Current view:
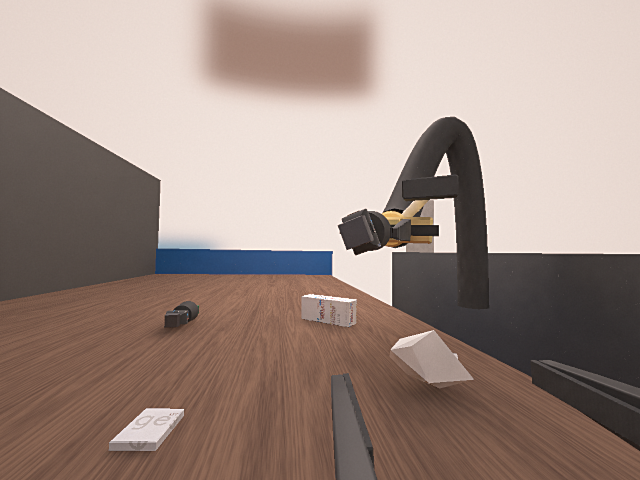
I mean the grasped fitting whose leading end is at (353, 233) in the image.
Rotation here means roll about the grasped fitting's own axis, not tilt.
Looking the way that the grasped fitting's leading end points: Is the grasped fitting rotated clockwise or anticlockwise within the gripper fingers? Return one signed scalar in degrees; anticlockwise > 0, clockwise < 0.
-22
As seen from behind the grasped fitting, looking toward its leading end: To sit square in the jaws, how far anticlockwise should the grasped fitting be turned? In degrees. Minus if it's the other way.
22
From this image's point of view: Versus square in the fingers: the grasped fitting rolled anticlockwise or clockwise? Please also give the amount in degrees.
Anticlockwise, 22 degrees
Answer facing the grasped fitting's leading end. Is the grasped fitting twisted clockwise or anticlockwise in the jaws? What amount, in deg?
Anticlockwise, 22 degrees
